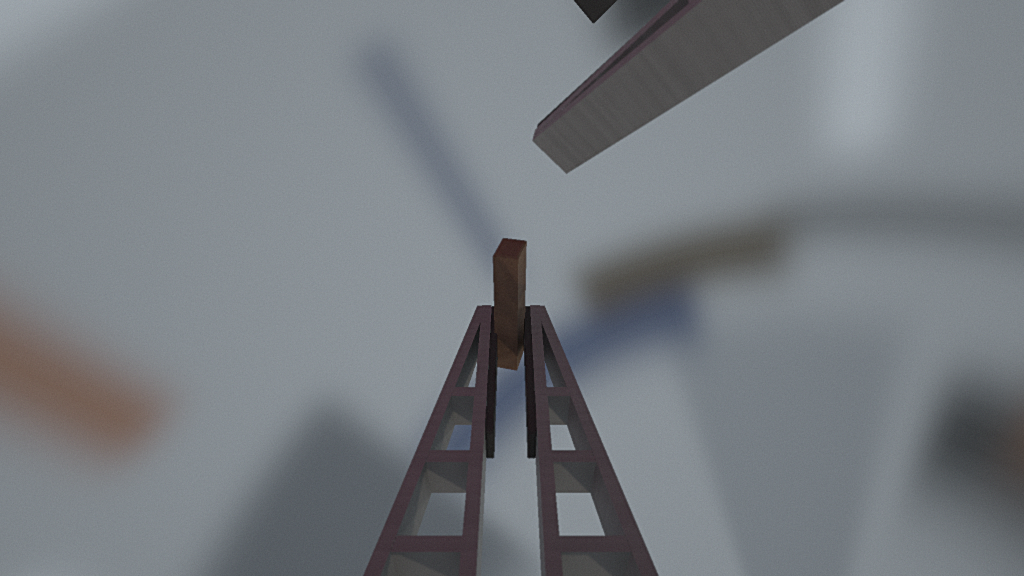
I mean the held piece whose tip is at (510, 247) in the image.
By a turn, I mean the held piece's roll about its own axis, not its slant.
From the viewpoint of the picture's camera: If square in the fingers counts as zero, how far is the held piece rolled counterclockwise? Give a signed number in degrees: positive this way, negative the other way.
-14
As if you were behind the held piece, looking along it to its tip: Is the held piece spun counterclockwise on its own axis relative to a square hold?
Yes
